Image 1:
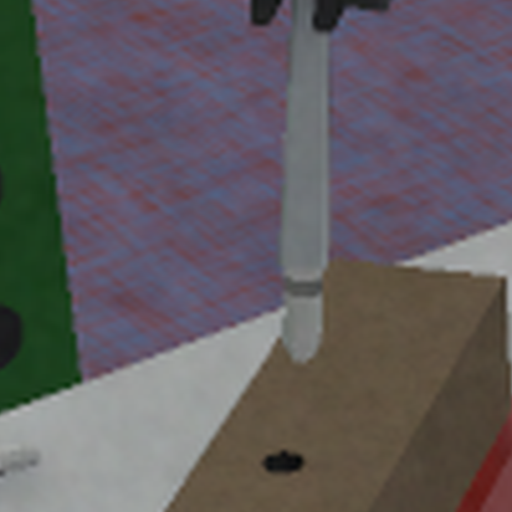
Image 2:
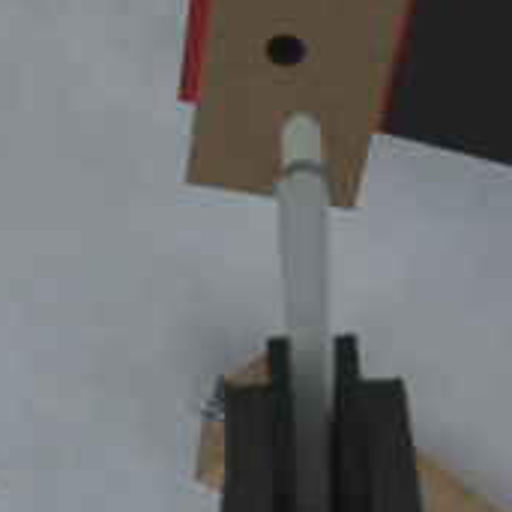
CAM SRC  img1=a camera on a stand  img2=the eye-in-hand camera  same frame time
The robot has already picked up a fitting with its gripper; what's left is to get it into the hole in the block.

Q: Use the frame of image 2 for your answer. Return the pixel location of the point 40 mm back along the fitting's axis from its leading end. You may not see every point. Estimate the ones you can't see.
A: (313, 435)
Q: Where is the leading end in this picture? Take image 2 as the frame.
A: (300, 121)
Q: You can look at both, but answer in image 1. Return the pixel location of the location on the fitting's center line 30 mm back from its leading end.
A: (309, 72)
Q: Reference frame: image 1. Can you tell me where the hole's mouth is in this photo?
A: (283, 462)
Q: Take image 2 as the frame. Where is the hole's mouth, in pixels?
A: (285, 50)
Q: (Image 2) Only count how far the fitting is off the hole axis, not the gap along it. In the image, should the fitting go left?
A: Yes
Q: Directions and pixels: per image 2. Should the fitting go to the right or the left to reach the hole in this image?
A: The left
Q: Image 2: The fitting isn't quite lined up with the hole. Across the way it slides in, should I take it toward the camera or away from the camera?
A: away
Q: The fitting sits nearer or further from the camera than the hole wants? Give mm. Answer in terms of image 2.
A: Nearer, 1.2 mm.
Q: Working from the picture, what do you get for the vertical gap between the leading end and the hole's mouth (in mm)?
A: 11.6 mm
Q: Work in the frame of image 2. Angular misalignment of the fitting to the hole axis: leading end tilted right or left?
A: Left
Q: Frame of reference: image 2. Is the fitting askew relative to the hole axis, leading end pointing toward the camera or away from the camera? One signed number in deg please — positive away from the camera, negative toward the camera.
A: +1
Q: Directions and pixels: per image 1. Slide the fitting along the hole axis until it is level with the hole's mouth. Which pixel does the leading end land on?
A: (310, 458)
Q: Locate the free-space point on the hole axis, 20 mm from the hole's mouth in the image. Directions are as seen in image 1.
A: (266, 282)
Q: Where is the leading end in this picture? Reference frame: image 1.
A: (301, 355)
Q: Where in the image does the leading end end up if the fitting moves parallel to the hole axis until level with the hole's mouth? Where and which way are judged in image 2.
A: (309, 44)
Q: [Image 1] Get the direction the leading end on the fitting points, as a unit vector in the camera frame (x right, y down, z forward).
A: [-0.07, 0.77, 0.63]
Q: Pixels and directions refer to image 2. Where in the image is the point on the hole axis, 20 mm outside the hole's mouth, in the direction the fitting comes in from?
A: (268, 186)
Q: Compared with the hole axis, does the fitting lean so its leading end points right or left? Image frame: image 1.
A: Left
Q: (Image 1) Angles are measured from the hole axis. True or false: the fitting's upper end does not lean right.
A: false
